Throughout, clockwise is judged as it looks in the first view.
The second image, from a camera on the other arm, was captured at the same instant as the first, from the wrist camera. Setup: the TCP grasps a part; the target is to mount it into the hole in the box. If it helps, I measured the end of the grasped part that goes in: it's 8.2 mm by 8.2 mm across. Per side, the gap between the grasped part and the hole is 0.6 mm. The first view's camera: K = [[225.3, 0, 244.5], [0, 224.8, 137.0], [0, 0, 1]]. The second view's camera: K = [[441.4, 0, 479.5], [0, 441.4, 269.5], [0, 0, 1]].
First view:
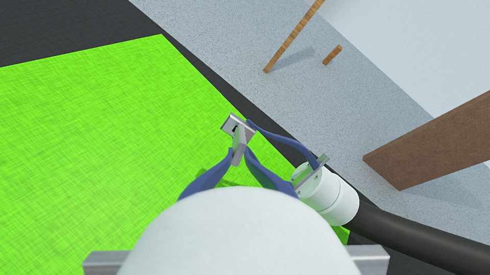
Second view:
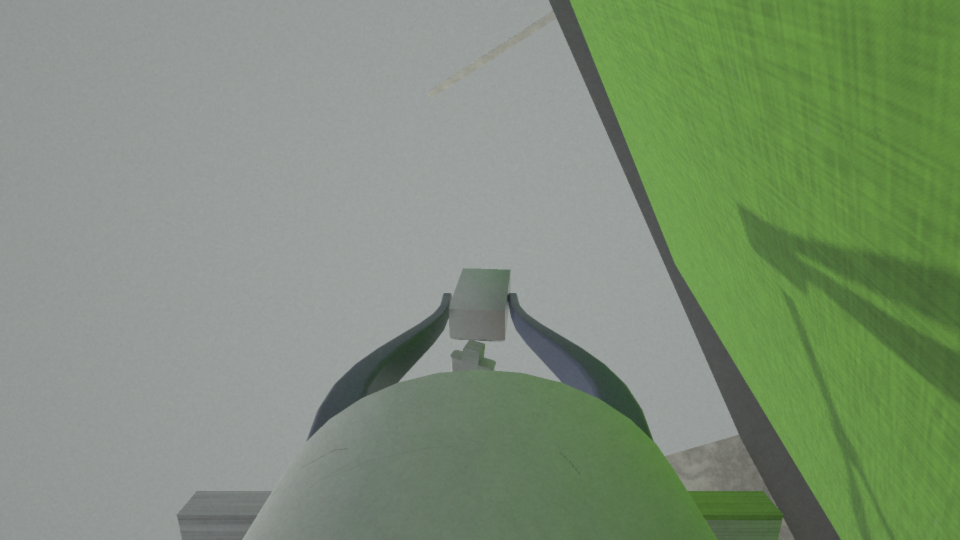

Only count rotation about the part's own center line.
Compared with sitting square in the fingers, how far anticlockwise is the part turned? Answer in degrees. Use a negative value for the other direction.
-21.6
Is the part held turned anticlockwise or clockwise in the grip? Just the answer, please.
clockwise
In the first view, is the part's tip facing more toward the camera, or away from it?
away
